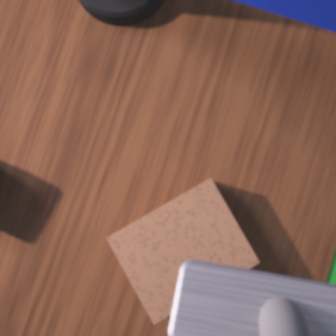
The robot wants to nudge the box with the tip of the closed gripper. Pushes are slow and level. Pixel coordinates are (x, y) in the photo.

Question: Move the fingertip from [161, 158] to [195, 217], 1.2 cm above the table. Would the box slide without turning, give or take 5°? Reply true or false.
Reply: false
